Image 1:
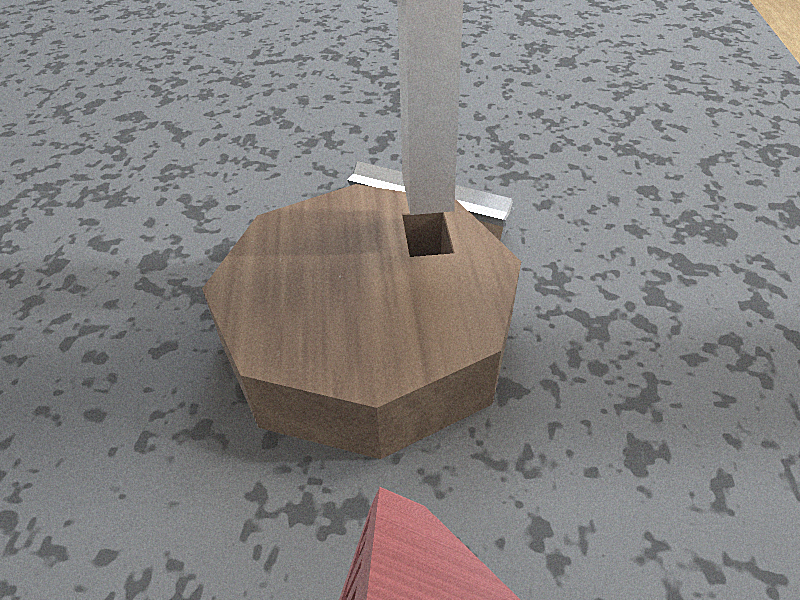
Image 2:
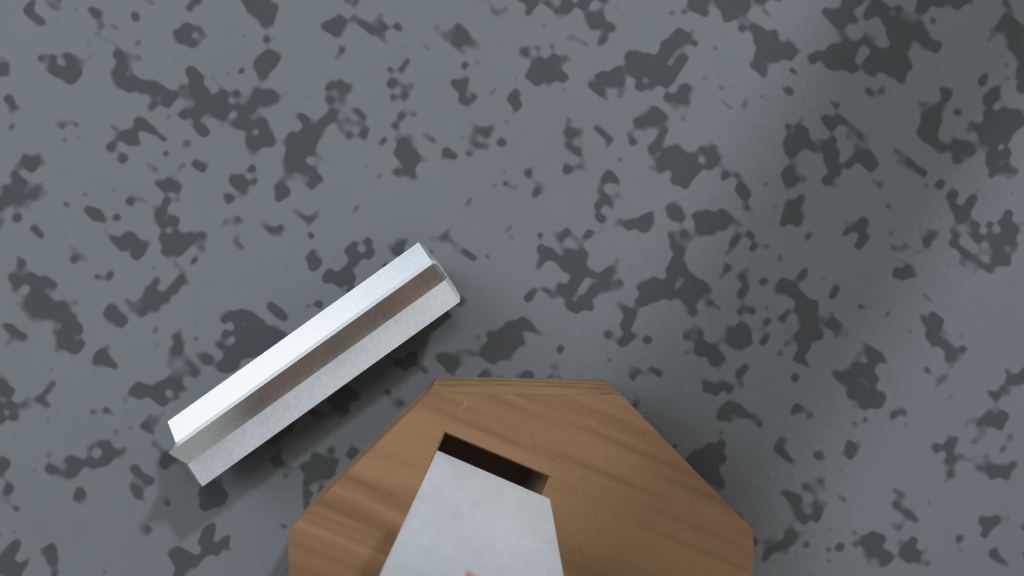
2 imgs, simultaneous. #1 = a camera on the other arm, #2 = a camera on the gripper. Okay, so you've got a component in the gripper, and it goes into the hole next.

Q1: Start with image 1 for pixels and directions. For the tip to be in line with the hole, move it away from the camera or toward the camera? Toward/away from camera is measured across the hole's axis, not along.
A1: toward

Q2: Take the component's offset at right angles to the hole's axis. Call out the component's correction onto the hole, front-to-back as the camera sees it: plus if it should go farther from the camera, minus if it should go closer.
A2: -1.0 mm
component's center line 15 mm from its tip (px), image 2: (474,535)
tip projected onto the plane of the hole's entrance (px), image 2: (478,486)
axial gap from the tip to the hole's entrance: 16.2 mm
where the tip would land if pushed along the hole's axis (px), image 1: (426,231)
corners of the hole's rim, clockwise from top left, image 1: (402,214), (442,211), (453,252), (409,256)
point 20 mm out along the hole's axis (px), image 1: (427,185)
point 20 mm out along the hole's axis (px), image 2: (482,518)
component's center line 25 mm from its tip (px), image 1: (427,125)
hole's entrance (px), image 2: (483,488)
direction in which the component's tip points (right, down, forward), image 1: [0.03, 0.73, 0.69]
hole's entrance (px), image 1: (426,232)
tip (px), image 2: (478,509)
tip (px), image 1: (427,193)

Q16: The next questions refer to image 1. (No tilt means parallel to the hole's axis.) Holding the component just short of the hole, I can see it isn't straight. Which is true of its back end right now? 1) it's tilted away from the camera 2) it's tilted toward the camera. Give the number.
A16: 1

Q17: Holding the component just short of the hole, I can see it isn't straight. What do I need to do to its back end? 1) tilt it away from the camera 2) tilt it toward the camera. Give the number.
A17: 2
